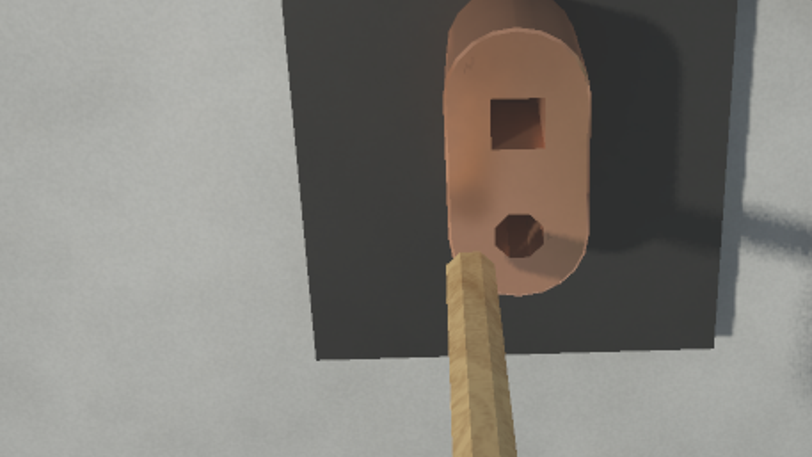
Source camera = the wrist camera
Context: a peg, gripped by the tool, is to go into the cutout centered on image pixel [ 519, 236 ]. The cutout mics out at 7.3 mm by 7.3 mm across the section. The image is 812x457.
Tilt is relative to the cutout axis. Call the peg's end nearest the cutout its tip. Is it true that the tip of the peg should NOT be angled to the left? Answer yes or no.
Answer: yes
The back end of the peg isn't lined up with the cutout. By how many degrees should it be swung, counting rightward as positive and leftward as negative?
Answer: -2°
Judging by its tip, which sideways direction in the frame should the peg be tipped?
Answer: Right
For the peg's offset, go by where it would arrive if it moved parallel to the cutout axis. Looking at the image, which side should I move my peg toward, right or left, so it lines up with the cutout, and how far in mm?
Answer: Right, 7.3 mm
